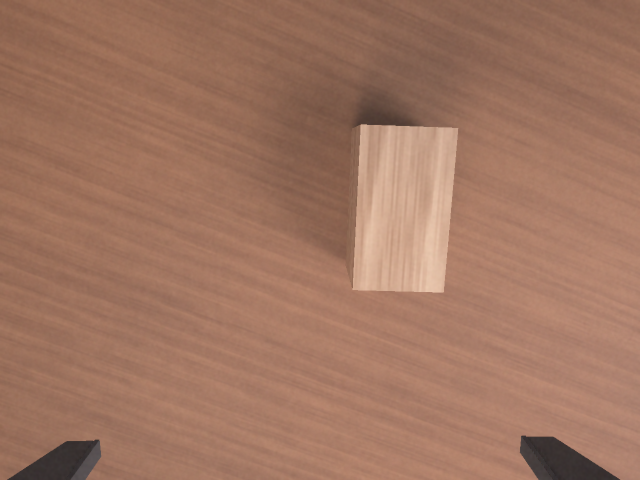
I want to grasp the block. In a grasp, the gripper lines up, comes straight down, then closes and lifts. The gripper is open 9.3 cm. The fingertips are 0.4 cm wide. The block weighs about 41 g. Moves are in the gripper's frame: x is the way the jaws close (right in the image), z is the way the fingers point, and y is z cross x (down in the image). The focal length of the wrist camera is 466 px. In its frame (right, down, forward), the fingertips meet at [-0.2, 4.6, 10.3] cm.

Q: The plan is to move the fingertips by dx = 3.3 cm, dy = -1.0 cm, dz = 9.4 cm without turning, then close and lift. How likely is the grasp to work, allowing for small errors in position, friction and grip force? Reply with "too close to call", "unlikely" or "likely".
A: too close to call
